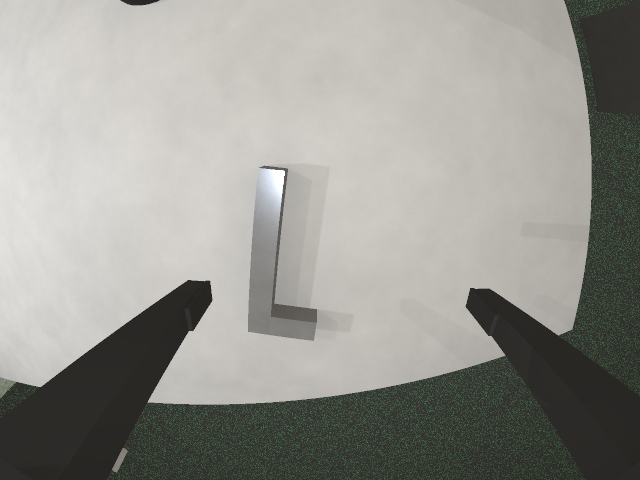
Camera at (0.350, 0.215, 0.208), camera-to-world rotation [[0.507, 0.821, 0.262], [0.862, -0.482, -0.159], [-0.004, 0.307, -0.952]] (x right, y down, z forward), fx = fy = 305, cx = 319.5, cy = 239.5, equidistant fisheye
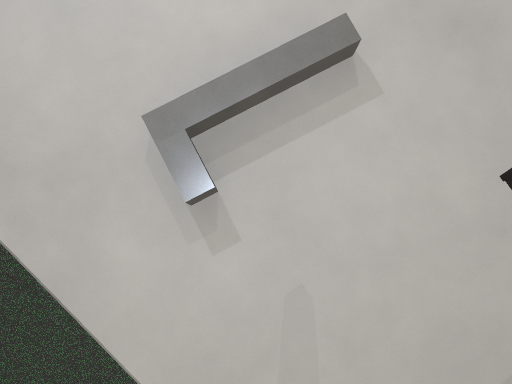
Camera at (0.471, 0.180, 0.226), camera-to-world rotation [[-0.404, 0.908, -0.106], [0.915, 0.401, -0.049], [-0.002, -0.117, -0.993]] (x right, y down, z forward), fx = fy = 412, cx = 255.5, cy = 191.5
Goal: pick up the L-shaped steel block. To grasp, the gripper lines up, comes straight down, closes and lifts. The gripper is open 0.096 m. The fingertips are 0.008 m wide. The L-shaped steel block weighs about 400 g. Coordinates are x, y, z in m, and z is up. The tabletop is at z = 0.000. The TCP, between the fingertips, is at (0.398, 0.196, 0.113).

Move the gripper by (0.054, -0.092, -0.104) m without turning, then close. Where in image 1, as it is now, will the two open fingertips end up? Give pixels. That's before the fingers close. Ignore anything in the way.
(209, 331) and (326, 339)

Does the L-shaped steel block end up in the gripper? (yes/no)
no

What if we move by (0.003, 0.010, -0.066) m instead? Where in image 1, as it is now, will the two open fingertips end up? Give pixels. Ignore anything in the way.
(267, 232) and (434, 238)

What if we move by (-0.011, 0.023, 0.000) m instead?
(243, 235) and (508, 245)

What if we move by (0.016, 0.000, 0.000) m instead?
(236, 322) and (477, 324)

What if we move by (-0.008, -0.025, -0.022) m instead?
(177, 276) and (392, 286)
